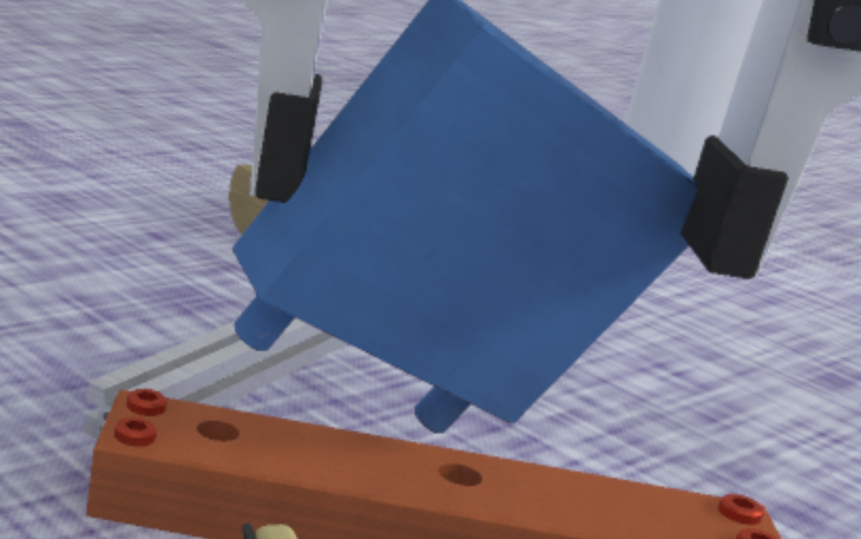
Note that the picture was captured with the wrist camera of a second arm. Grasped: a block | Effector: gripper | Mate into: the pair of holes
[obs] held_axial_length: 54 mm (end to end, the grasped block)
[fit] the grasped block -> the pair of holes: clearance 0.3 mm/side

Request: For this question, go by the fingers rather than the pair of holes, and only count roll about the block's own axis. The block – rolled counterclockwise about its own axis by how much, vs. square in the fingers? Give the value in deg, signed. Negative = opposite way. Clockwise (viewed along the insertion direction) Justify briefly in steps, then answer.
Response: Across its bottom, its midline runs from [233, 331] to [439, 428]
Square in the fingers, that would run from [225, 295] to [456, 467]
So it's rolled about 29° counterclockwise
Answer: 29

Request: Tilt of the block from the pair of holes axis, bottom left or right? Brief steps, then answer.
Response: Bottom at [342, 382]
50 mm back along its center line: [573, 122]
If it were straight, that would be at [410, 54]
The difference has a component of 176.2 px right
At about 7.46 px/mm, that's 176.2 / 7.46 = 23.6 mm
Its tail end leans asin(23.6 / 50) = 28° that way, so its bottom points left
Answer: Left

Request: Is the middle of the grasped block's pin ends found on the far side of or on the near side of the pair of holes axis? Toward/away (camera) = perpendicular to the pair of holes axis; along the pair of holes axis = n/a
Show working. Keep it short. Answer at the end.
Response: Bottom at [342, 382], pair of holes at [338, 452]
Gap along the axis ≈ 13.4 mm
Pushed straight in, it lands at [326, 459]
Its miss has a component of 8.8 px to the near side
Scale that way ≈ 2.88 px/mm
Offset = 8.8 / 2.88 = 3.1 mm
Answer: Near side

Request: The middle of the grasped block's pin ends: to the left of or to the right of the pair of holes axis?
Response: Left

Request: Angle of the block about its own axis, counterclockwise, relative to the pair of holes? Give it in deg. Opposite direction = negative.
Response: 28
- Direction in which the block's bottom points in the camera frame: [-0.58, 0.71, 0.41]
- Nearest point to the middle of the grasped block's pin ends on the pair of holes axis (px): [354, 377]
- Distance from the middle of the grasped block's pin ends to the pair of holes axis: 3.4 mm
